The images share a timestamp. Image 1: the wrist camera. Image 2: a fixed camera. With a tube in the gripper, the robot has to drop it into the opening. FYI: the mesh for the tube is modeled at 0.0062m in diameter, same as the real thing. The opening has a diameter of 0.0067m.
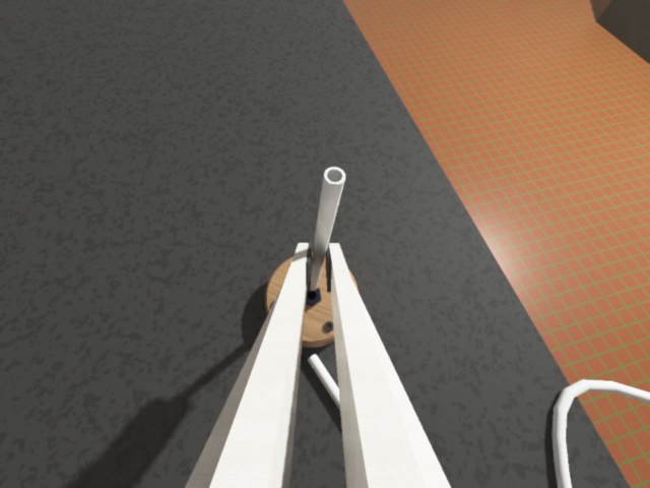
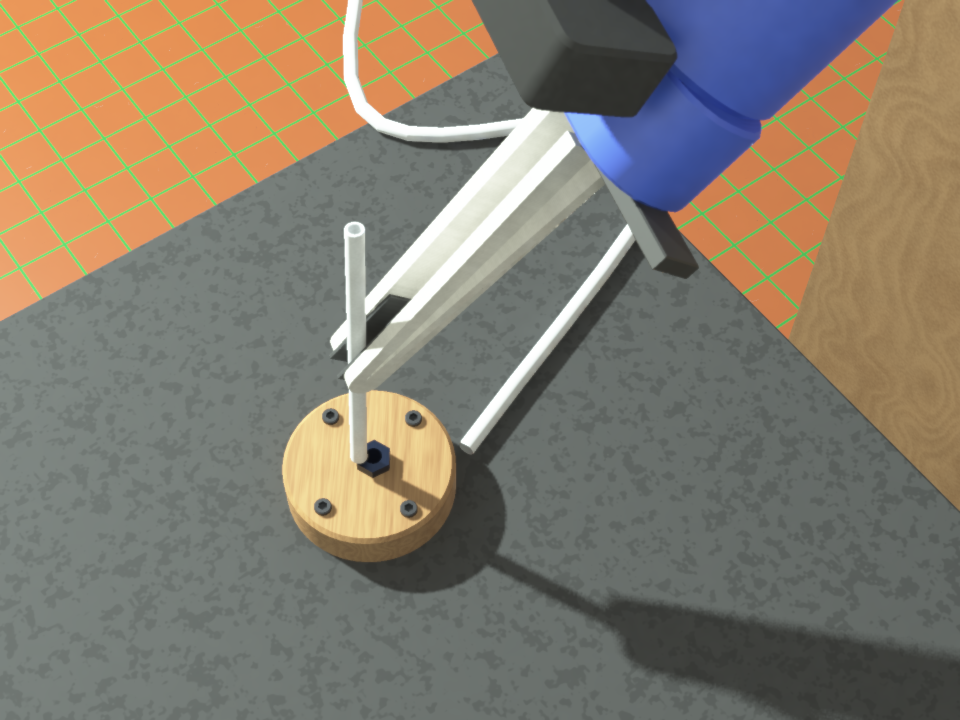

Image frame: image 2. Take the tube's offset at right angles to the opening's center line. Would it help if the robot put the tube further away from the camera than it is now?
Yes
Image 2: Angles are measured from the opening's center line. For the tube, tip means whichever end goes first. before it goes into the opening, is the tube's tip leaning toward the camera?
yes
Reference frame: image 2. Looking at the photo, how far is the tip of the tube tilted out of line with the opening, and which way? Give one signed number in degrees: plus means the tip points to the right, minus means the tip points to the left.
-3°
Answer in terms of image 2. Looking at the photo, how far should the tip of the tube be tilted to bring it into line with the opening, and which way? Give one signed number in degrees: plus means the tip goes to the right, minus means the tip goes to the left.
3°
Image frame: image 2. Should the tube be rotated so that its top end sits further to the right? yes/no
no
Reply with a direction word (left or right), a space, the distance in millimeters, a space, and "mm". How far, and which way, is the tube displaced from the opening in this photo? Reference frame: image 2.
left 5.3 mm
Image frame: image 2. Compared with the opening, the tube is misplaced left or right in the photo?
Left
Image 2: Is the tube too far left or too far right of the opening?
left
